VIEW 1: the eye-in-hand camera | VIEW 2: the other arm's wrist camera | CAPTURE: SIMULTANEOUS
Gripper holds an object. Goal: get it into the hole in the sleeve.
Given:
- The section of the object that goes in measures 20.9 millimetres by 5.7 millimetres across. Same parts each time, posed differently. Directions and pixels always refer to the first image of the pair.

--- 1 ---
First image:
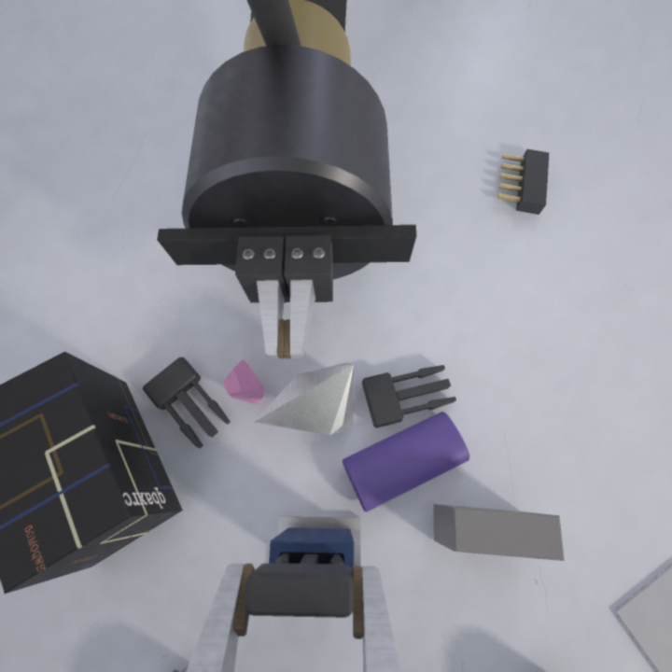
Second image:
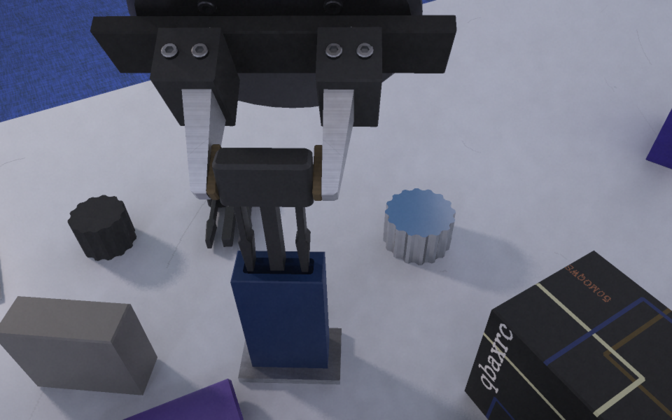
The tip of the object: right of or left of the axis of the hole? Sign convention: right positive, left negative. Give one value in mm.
0.0
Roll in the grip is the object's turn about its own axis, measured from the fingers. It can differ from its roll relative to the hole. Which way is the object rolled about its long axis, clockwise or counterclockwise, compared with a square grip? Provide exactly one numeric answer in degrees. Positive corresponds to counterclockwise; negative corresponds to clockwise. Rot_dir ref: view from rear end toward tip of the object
0
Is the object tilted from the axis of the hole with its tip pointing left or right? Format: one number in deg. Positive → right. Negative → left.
0
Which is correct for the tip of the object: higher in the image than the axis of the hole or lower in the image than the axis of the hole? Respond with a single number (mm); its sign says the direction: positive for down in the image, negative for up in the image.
0.0
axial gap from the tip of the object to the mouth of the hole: 0.7 mm

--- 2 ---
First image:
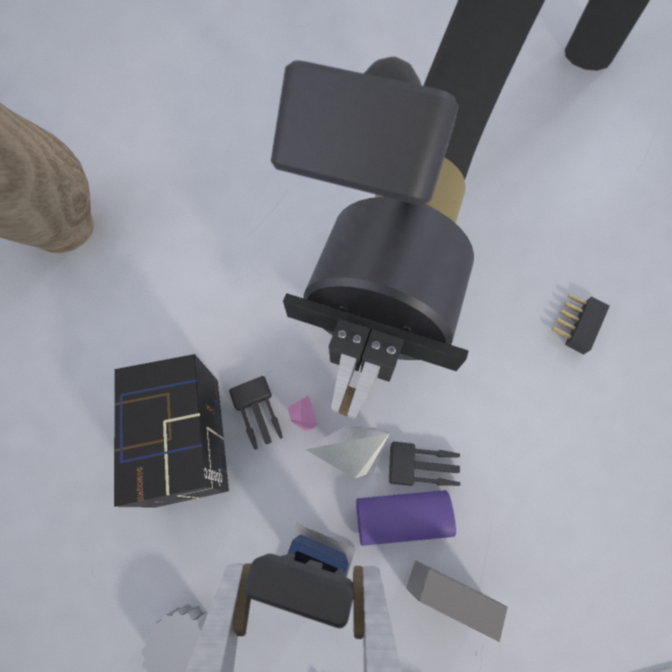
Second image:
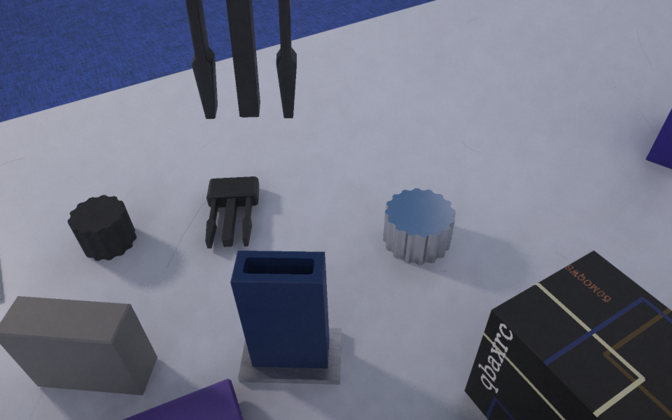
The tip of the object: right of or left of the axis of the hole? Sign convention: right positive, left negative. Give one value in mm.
1.8
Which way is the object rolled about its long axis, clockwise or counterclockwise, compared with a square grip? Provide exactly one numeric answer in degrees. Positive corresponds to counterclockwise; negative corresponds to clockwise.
-14
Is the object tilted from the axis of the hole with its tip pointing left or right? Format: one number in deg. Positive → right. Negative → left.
3
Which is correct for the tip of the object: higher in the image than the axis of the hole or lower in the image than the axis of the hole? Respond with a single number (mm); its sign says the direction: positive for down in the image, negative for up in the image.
-5.4
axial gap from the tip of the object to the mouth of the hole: 59.8 mm

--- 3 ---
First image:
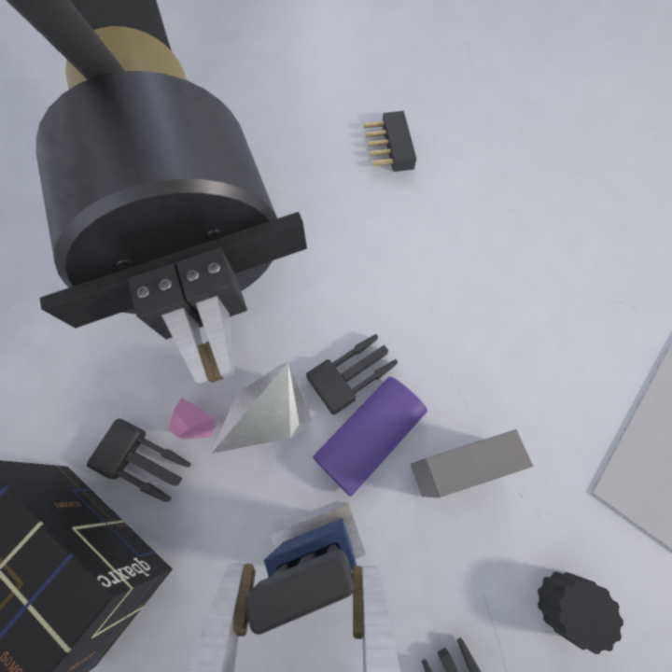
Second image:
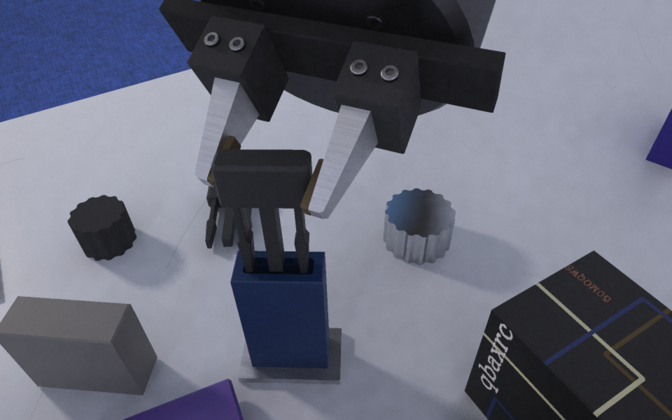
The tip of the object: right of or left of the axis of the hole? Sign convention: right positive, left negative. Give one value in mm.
0.3
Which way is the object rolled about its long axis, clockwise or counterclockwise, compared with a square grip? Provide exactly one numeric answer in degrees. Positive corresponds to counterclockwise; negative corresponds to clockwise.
21
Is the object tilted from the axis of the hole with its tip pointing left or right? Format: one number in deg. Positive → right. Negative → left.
0
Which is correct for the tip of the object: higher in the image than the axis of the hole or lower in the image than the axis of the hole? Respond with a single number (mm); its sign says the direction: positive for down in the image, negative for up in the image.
-0.1
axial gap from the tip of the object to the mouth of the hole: 0.1 mm

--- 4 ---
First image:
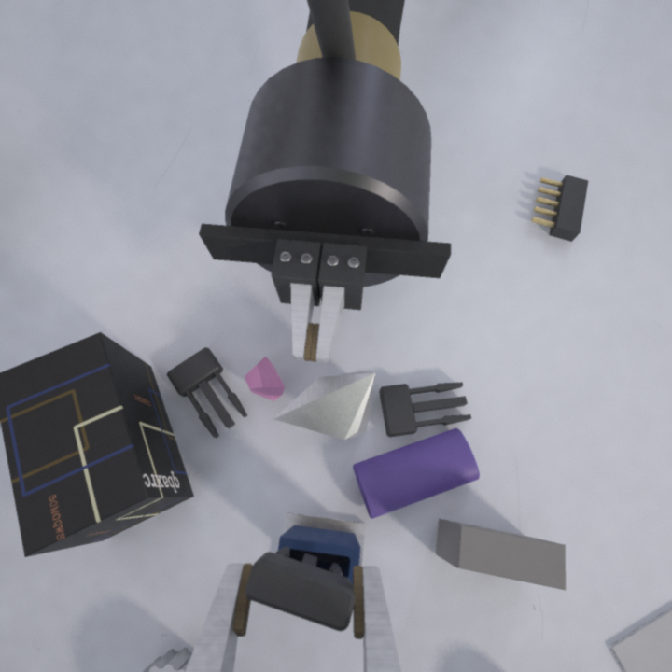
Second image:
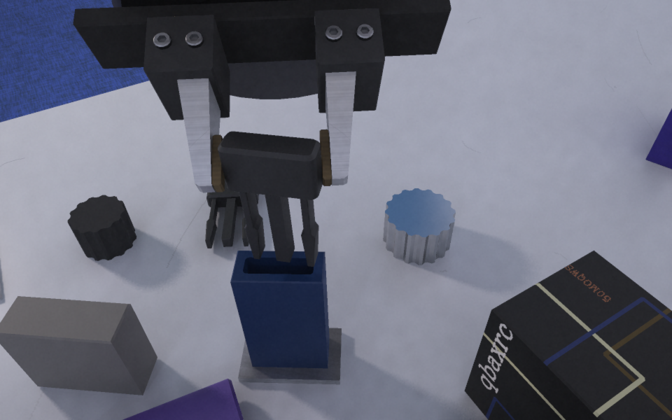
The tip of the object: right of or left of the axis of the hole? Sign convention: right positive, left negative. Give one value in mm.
-2.6
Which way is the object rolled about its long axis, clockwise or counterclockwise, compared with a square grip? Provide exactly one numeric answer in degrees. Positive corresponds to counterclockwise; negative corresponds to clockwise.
-16
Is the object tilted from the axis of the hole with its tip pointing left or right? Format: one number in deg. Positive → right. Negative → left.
-1
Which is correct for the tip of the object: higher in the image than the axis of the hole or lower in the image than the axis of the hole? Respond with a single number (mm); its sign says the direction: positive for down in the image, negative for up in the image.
-0.3
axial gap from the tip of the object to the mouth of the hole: 4.9 mm
